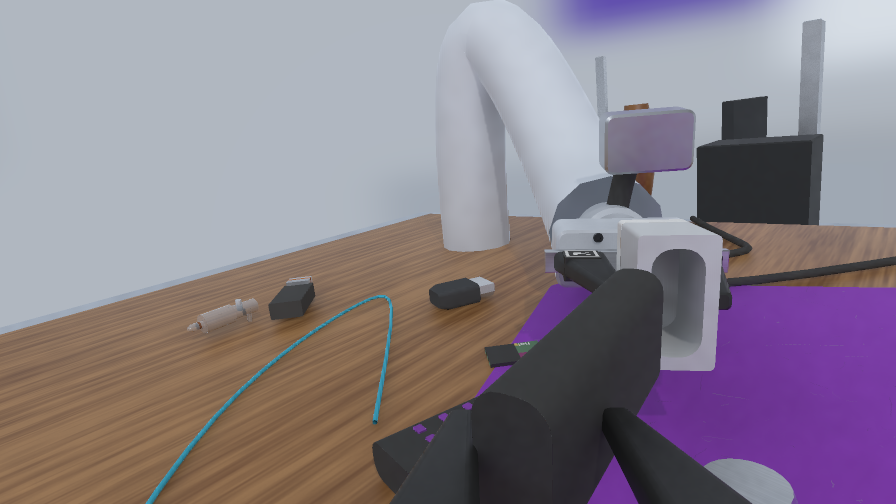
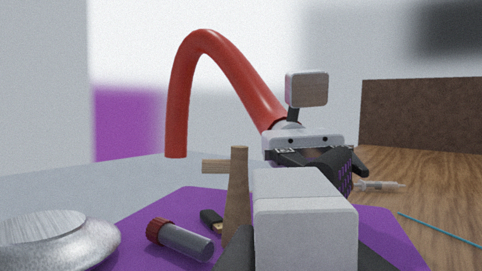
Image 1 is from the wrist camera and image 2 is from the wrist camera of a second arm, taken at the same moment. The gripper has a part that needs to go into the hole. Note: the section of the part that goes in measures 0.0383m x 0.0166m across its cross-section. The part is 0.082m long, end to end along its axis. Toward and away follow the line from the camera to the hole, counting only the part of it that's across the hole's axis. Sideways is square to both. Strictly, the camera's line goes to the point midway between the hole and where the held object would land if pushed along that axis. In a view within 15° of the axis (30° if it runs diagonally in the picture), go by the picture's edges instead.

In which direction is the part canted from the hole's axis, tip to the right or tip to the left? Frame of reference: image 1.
right
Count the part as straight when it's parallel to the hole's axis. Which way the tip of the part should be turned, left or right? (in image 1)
It should be turned to the left.
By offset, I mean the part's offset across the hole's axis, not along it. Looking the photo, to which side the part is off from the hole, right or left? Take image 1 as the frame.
Left
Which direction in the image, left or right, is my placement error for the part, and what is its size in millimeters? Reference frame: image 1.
Left, 19.9 mm
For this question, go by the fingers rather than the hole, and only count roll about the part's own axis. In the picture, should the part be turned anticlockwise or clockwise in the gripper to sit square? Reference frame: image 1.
clockwise
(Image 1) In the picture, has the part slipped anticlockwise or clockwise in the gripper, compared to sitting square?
anticlockwise
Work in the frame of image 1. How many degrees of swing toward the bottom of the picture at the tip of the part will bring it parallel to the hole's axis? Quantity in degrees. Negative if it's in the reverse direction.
6
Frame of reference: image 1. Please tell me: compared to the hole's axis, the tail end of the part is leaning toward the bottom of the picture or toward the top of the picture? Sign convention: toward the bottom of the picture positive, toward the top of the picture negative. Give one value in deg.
6
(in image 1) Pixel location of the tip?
[633, 327]
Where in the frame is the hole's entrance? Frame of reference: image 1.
[676, 304]
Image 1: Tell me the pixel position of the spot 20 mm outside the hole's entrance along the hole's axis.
[694, 321]
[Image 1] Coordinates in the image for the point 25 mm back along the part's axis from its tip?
[608, 361]
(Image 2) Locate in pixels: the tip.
[317, 198]
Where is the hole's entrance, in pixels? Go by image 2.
[286, 223]
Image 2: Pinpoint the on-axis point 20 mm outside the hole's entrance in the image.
[280, 205]
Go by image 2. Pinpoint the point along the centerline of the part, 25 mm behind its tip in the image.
[326, 187]
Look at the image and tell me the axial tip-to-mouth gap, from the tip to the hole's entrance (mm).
27.7
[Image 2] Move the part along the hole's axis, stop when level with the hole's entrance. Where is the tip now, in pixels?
[332, 221]
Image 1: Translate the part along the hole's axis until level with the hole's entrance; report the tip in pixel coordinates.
[618, 303]
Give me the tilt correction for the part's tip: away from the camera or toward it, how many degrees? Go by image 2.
Away from the camera, 16°
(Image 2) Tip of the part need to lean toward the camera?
No
